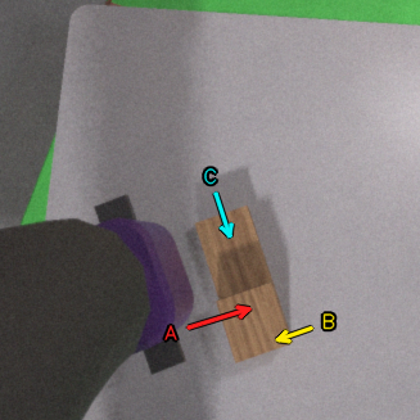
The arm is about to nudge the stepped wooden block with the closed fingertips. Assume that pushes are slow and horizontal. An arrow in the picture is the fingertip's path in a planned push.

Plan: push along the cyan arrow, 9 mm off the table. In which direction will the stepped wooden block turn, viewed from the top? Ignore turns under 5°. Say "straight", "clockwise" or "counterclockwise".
straight

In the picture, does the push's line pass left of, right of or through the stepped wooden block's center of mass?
Through it

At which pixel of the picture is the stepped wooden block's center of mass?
(246, 292)

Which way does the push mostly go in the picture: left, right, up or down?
down
